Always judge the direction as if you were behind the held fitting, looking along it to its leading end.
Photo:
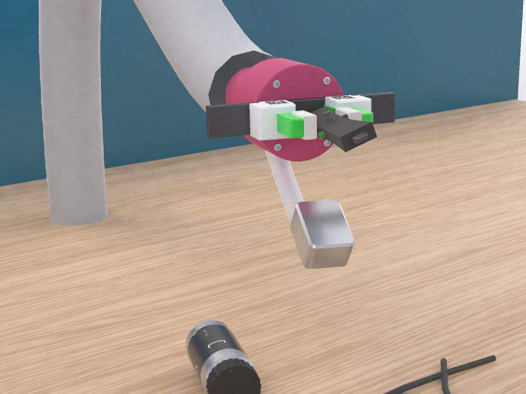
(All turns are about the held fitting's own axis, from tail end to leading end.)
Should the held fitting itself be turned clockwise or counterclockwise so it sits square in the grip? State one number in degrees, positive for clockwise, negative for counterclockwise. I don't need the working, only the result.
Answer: -20

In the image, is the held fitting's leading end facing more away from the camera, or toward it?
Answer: toward
